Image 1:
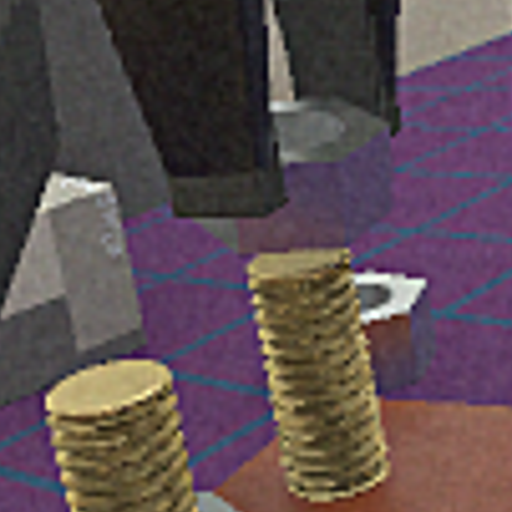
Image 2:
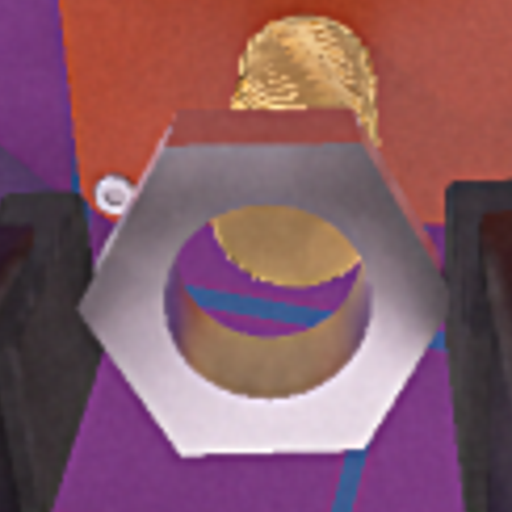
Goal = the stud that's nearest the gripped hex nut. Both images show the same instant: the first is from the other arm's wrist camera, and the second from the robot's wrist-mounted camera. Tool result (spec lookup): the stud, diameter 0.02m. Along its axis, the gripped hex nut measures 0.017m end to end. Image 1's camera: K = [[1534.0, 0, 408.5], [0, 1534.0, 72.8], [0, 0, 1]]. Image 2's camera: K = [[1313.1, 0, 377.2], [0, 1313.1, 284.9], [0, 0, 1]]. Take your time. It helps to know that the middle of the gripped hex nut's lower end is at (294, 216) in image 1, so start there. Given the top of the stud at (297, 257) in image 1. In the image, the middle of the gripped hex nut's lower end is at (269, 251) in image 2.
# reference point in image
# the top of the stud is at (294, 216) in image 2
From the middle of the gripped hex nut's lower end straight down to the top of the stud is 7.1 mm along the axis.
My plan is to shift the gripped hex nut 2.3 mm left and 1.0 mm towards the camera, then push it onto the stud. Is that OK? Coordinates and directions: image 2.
Not yet. That move goes the wrong way. Swing the gripped hex nut's back end 10° away from the camera, pivoting on its leading end. Shift the gripped hex nut 2.3 mm right and 1.0 mm towards the camera. Then slide it straight on.
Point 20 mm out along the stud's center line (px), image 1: (277, 153)
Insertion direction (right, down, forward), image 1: [0.16, 0.97, 0.19]
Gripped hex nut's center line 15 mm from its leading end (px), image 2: (268, 297)
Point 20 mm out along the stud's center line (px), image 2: (285, 304)
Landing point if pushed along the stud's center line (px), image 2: (273, 222)
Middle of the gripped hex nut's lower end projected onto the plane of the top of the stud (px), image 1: (300, 252)
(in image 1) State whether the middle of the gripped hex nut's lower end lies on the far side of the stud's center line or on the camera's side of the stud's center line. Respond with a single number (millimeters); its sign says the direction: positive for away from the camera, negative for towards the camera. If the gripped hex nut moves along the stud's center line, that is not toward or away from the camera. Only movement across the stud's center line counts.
2.4
